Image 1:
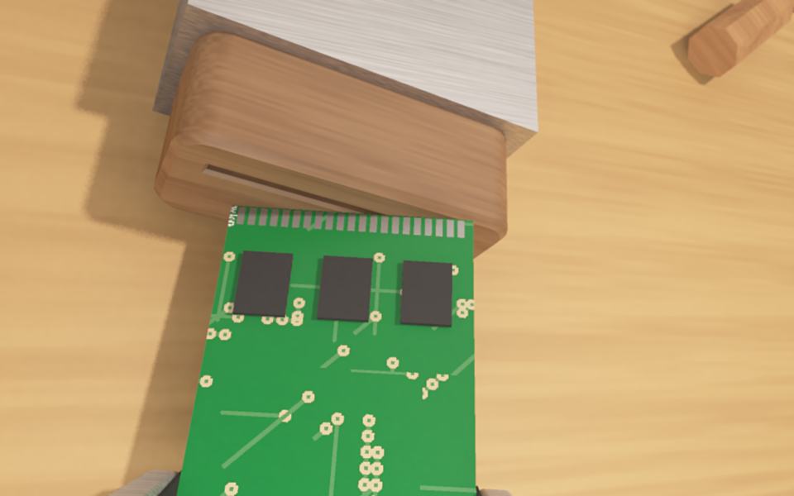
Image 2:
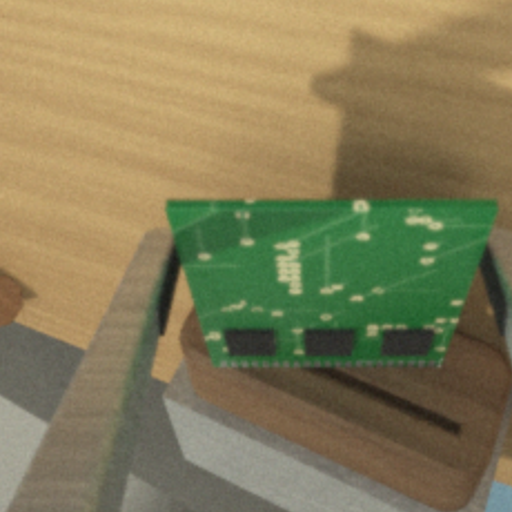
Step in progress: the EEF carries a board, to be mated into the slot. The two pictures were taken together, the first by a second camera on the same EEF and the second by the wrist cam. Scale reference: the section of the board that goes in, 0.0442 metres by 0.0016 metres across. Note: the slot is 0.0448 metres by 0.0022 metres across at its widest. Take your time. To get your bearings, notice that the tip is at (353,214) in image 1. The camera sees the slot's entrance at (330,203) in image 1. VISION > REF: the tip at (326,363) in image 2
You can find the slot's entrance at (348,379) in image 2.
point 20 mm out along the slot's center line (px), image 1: (319,306)
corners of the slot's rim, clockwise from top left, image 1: (208,166), (441,232), (435,236), (205,172)
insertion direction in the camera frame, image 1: [0.05, -0.89, 0.45]
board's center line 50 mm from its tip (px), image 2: (330,256)
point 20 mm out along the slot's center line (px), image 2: (352,336)
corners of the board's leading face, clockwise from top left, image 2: (215,359), (438,359), (438,367), (215,368)
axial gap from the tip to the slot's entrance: 0 mm
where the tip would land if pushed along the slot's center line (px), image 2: (326,364)
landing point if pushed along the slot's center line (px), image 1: (353,213)
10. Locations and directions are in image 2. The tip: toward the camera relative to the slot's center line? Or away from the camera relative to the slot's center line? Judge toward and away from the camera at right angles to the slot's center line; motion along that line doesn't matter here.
away
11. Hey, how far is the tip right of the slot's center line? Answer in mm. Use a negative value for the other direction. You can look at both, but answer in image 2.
-4
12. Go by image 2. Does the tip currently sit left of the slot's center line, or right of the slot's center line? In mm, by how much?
left, 4 mm
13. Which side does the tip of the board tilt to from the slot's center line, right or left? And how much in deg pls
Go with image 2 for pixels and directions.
0°
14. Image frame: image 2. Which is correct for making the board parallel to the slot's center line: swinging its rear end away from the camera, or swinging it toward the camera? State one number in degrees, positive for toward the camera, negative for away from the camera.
-4
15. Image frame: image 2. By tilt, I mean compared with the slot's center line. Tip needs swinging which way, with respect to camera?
Toward the camera.
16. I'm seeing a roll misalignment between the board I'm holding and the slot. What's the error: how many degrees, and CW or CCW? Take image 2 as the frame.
24° CCW
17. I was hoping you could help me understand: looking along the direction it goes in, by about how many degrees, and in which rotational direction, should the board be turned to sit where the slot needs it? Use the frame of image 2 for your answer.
24° clockwise
